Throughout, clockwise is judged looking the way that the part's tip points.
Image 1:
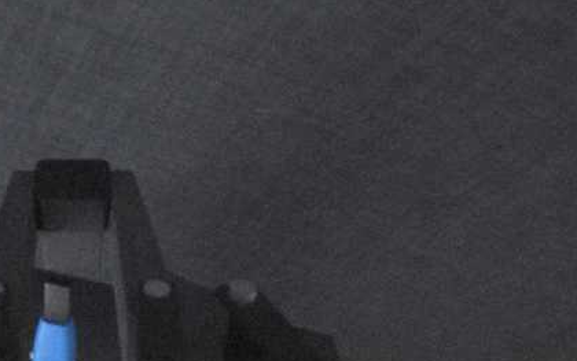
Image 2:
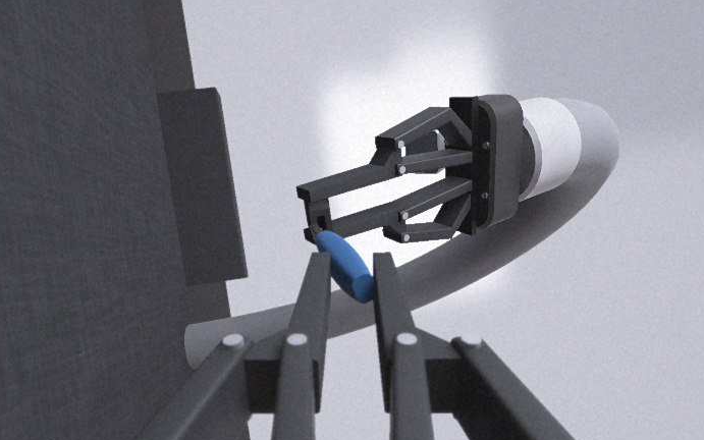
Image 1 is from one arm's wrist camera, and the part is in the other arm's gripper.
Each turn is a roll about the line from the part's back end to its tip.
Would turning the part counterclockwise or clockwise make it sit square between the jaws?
Clockwise
